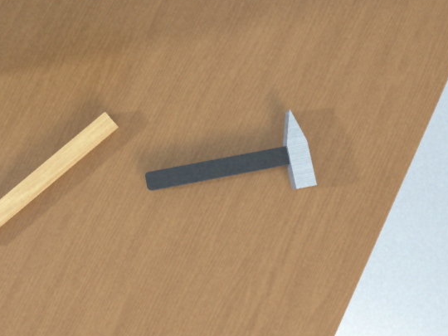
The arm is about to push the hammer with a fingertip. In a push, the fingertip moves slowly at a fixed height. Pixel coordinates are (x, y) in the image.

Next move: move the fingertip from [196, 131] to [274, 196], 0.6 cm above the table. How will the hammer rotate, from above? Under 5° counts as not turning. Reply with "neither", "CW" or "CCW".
CCW
